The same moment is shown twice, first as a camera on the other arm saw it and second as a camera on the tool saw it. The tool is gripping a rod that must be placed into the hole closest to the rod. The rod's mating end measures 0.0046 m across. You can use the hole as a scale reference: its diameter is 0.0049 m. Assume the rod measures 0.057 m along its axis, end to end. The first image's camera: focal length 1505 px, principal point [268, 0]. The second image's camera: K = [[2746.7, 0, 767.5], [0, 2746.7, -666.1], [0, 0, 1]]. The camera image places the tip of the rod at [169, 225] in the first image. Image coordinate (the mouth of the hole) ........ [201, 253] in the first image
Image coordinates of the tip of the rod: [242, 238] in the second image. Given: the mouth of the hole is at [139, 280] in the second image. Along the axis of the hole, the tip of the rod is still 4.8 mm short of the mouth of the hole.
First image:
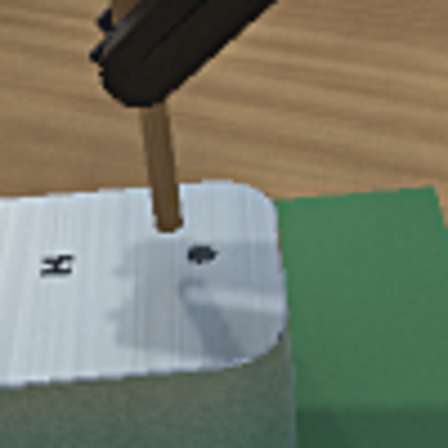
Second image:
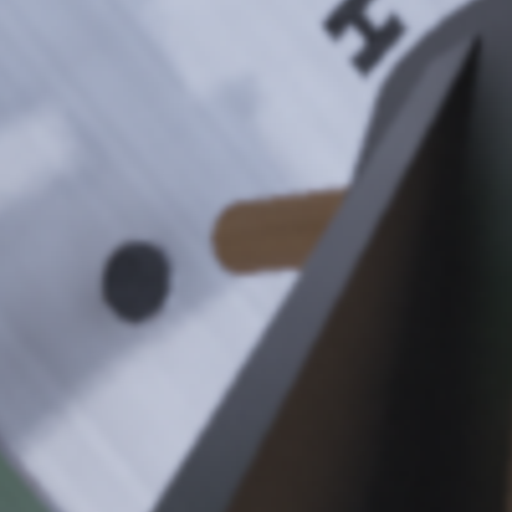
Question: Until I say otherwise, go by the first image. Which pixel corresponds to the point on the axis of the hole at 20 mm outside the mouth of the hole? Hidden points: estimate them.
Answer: [190, 148]
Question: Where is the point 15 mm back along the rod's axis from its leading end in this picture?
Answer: [158, 144]
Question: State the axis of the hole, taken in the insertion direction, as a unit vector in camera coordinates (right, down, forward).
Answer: [0.06, 0.89, 0.44]
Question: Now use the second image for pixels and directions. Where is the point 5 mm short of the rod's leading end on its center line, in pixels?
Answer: [286, 232]
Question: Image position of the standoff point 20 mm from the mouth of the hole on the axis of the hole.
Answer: [304, 254]
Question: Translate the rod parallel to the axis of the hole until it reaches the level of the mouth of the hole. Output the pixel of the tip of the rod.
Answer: [204, 244]
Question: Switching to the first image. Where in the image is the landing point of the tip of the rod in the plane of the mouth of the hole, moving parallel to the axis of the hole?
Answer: [172, 249]
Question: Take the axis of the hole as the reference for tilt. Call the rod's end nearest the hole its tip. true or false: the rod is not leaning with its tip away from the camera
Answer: true
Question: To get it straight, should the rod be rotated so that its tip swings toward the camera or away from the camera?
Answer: Away from the camera
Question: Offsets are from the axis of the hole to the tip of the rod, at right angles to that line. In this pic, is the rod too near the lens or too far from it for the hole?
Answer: Too far
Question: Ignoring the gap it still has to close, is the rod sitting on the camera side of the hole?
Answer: No
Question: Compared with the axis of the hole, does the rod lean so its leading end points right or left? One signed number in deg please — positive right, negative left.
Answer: 1
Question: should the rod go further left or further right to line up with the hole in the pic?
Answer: further right
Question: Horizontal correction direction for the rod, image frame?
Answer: right
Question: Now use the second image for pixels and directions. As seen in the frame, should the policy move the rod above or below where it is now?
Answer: Below
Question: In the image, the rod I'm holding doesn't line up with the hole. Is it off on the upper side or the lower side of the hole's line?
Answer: upper
